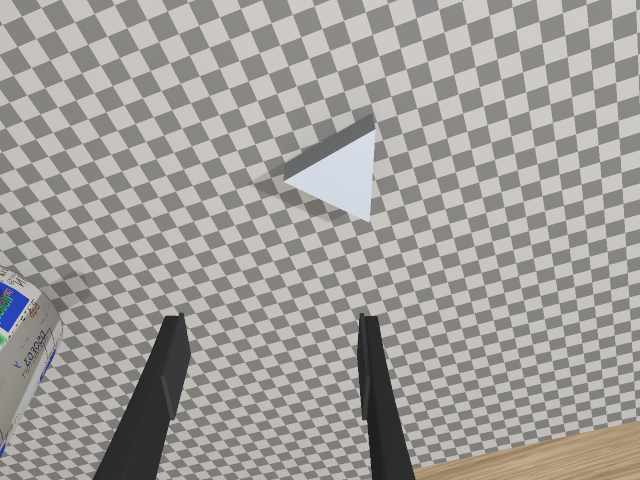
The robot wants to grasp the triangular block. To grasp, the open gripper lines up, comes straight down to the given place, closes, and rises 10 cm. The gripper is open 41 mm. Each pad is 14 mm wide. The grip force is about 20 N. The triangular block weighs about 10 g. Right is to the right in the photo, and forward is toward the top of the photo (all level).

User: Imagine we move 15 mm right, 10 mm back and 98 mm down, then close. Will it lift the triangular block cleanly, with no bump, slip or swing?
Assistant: Yes

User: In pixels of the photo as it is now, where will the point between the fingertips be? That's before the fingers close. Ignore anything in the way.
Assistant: [327, 177]
